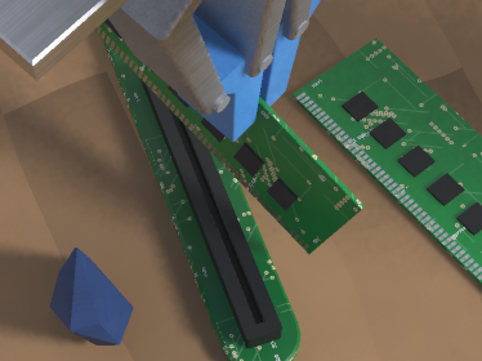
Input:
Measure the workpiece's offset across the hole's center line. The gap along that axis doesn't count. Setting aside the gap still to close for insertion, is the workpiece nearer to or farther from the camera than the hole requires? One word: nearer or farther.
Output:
farther
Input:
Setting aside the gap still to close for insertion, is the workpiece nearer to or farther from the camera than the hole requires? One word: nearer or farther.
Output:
farther
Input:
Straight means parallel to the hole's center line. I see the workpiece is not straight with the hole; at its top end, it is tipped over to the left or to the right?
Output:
It is tipped to the right.
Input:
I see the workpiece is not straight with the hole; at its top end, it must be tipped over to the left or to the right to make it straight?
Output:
It must be tipped to the left.
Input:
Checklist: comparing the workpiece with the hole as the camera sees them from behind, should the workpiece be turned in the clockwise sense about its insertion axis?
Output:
Yes
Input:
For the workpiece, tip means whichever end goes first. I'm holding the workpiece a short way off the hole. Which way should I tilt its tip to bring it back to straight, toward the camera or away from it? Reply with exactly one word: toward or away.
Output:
toward
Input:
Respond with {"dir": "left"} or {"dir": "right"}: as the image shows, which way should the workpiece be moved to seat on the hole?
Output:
{"dir": "right"}
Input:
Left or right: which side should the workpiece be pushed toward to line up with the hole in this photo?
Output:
right
